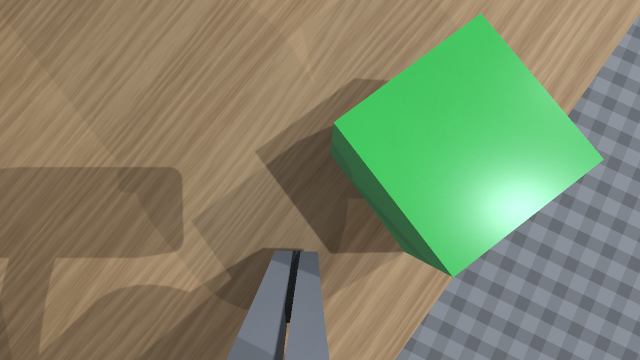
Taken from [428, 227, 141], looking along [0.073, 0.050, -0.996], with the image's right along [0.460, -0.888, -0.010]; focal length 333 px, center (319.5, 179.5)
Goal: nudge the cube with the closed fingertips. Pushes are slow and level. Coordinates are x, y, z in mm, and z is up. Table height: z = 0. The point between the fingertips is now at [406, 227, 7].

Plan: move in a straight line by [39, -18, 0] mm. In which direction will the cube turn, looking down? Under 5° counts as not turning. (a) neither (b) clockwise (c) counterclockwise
a

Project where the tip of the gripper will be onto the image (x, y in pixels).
[382, 191]

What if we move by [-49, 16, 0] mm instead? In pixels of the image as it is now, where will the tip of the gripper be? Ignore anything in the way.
[201, 352]

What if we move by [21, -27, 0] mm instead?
[381, 242]

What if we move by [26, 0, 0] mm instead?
[326, 200]

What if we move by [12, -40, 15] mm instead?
[410, 286]

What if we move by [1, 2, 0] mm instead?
[292, 253]
